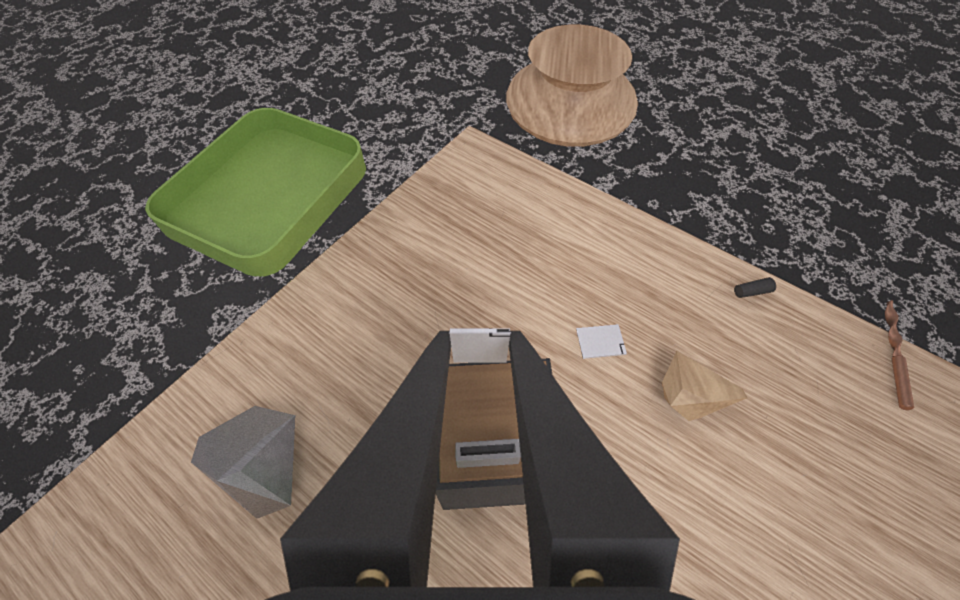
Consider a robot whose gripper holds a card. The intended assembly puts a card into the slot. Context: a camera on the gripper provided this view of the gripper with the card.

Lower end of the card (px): [480, 360]
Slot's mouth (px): [487, 449]
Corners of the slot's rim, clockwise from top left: [460, 446], [515, 443], [515, 452], [460, 456]
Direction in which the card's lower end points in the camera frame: [0.00, 0.48, 0.88]
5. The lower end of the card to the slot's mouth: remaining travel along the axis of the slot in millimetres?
Hard to tell when looking along the axis: about 16 to 41 mm. A look from the side would help.
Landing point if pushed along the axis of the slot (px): [480, 383]
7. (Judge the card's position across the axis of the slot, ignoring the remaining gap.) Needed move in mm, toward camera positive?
33 mm
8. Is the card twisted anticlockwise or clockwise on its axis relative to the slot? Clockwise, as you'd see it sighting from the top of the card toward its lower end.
Clockwise
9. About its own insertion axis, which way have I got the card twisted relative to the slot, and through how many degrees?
Clockwise, through 4 degrees.
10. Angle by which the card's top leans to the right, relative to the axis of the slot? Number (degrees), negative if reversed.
0
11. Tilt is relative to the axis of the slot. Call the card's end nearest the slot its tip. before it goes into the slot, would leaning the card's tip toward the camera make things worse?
no
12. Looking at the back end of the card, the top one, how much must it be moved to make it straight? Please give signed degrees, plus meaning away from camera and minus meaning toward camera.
+3°
